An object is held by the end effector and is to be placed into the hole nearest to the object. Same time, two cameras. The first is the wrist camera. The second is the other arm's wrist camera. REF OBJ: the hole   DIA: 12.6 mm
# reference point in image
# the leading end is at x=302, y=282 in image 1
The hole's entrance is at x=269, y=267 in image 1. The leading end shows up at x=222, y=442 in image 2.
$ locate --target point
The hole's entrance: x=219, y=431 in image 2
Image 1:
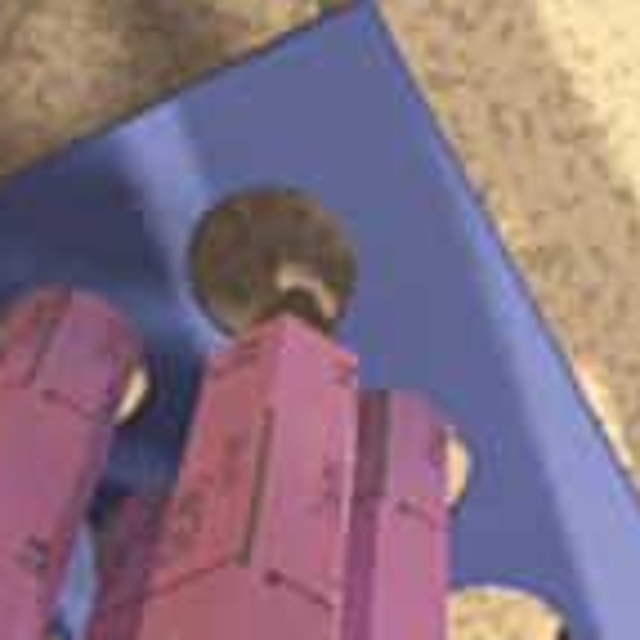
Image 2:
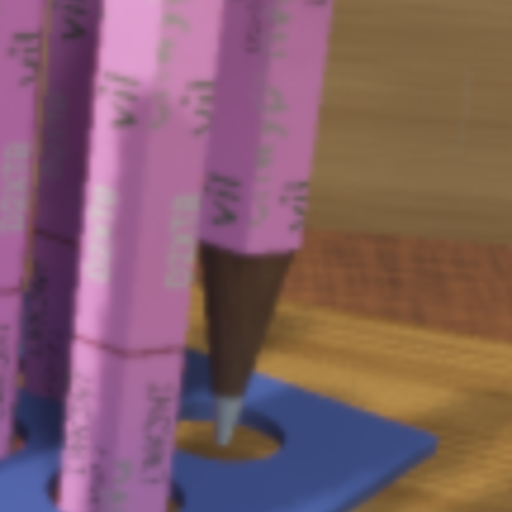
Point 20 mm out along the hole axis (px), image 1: x=247, y=367
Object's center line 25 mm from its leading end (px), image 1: x=279, y=416
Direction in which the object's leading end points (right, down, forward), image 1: [0.14, -0.24, 0.96]
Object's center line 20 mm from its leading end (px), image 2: x=246, y=241
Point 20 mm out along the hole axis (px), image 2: x=244, y=232
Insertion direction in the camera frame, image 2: [-0.05, 0.89, 0.45]
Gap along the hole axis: 0.2 mm
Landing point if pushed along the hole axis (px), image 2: x=222, y=443
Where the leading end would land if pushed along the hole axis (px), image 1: x=302, y=282
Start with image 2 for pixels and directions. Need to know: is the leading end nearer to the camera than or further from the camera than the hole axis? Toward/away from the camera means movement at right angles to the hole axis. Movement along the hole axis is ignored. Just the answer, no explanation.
Nearer
